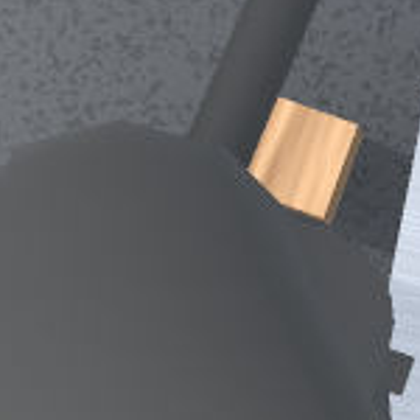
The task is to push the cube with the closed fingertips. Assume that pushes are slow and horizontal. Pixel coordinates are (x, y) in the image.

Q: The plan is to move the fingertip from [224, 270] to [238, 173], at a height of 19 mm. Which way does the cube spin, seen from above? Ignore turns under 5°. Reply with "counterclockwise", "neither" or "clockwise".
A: clockwise
